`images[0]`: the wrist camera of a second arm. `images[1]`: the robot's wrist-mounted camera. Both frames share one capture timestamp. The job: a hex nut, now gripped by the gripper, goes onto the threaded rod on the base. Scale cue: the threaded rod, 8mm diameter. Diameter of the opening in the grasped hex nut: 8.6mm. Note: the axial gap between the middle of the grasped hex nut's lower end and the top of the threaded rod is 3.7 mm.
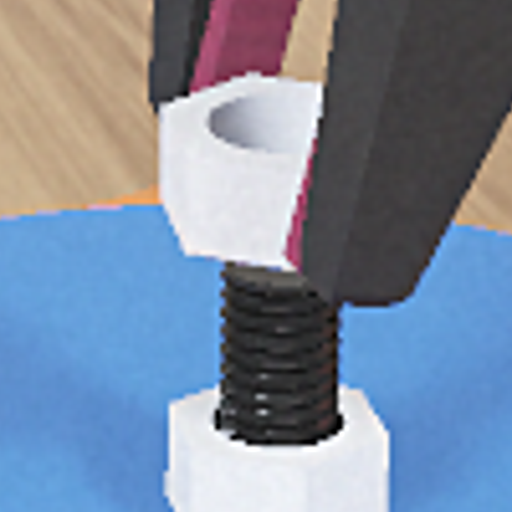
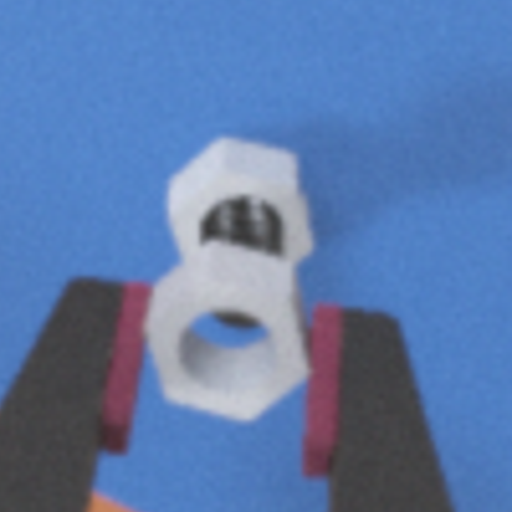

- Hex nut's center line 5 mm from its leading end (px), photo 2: (228, 339)
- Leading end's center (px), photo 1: (273, 220)
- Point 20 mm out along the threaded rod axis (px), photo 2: (251, 443)
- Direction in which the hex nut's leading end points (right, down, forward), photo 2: [0.05, -0.37, 0.93]
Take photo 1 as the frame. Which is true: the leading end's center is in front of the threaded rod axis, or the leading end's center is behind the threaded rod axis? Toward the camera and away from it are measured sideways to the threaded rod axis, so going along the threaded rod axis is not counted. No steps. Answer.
In front
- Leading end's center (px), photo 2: (232, 307)
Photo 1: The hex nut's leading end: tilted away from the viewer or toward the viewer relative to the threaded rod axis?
Away
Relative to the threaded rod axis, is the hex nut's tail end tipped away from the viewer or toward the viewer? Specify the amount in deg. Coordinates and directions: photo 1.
6 deg toward
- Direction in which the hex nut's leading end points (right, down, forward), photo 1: [-0.03, 0.92, 0.39]
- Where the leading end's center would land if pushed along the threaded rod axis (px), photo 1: (271, 275)
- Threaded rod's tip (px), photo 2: (245, 297)
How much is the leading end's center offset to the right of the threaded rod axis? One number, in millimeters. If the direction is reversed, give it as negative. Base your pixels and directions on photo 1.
-0.7
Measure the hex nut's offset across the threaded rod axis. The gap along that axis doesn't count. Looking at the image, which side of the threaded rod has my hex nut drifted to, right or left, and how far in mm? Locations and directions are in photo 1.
Left, 0.7 mm
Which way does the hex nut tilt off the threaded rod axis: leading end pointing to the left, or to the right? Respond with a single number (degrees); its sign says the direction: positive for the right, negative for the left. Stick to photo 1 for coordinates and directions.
0
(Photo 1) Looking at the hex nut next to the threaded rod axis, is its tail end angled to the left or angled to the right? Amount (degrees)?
0 deg
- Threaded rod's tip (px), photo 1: (283, 264)
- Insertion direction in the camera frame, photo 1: [-0.04, 0.95, 0.30]
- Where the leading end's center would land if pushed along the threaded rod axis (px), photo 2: (231, 284)
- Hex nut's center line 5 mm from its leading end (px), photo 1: (275, 148)
